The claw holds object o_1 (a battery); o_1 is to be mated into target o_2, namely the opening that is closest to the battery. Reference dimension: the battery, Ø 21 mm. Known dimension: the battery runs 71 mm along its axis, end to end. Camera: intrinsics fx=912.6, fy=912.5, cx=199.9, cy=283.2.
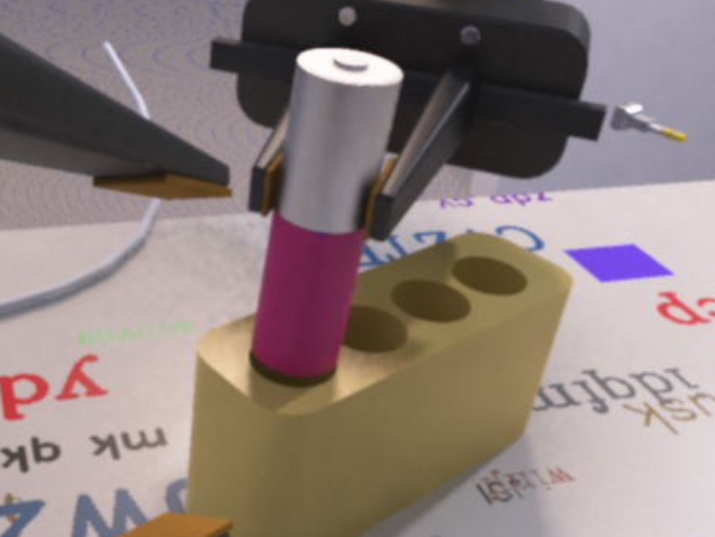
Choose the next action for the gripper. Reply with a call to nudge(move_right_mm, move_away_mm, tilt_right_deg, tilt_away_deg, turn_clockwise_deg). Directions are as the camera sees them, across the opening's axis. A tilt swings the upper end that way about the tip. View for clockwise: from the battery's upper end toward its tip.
nudge(0.0, 0.0, -2, 0, 0)
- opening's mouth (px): (293, 359)
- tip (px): (294, 350)
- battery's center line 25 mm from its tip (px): (312, 260)
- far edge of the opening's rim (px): (296, 335)
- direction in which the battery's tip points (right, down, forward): [-0.10, 0.84, 0.53]
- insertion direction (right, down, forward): [-0.06, 0.85, 0.52]
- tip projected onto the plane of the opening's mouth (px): (293, 359)
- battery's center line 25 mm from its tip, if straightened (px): (307, 259)
